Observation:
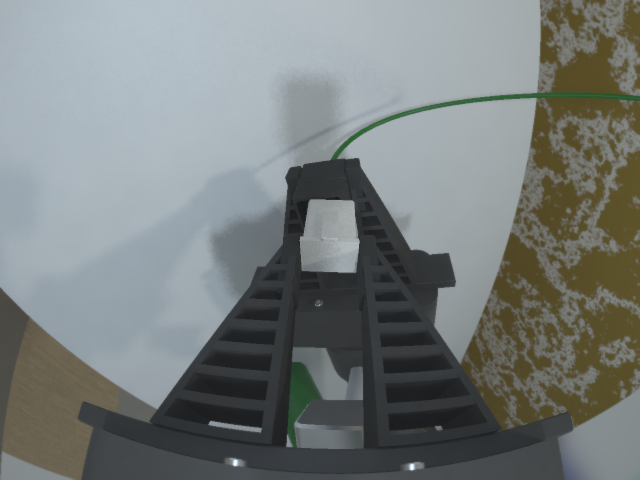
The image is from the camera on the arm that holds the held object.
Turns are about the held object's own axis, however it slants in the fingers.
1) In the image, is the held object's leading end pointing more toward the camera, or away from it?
away
